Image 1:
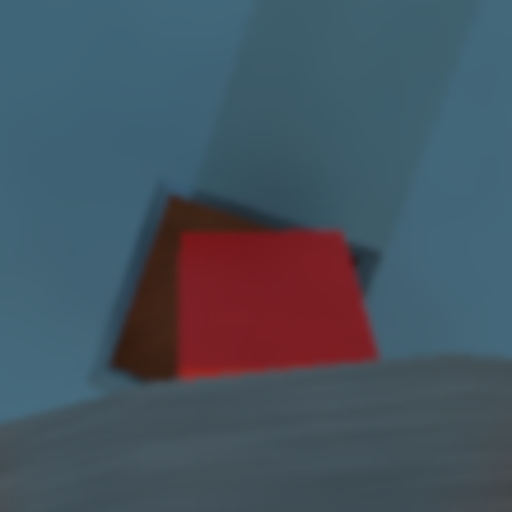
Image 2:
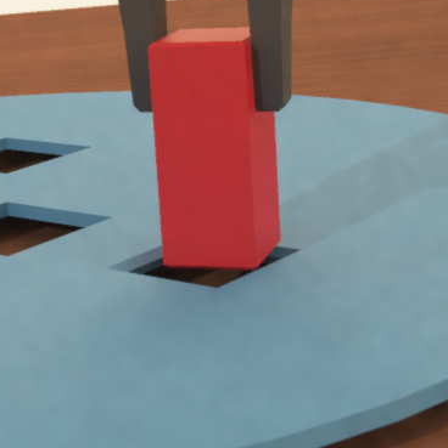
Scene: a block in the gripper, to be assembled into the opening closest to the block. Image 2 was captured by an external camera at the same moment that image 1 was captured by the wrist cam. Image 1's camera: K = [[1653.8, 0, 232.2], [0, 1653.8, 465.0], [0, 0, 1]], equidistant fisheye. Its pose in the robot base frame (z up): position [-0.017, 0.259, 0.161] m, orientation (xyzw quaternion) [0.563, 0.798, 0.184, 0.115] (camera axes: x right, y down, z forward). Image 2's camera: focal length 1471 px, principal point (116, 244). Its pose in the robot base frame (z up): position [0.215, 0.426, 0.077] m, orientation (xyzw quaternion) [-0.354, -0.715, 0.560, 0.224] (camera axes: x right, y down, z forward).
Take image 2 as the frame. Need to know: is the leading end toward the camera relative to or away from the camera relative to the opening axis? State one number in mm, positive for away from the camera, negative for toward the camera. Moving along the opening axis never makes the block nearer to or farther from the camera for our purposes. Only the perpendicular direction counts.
0.6
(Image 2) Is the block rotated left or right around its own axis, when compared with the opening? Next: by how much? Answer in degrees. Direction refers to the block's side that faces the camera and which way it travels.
right, 20°
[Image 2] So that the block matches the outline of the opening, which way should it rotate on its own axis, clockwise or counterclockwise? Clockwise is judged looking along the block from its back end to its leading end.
clockwise
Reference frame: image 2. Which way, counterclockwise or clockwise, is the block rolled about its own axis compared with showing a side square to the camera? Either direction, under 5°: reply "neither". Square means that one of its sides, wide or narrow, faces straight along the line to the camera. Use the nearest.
clockwise
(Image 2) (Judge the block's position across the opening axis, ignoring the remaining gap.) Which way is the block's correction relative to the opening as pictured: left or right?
Left
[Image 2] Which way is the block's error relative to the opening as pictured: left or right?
Right
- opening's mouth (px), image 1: (231, 320)
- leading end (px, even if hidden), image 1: (261, 305)
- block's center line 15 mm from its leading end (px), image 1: (268, 361)
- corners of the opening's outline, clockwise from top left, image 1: (169, 197), (361, 262), (290, 437), (104, 377)
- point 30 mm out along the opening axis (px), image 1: (240, 446)
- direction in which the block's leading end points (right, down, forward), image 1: [-0.02, -0.42, 0.91]
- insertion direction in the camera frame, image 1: [-0.02, -0.42, 0.91]
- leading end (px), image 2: (223, 255)
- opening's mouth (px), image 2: (203, 259)
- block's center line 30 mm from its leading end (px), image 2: (212, 75)
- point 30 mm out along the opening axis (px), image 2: (192, 78)
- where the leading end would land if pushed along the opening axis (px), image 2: (223, 256)
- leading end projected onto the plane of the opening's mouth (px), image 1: (261, 305)
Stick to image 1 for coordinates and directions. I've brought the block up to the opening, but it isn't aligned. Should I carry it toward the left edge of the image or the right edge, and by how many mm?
The left edge, 3.0 mm
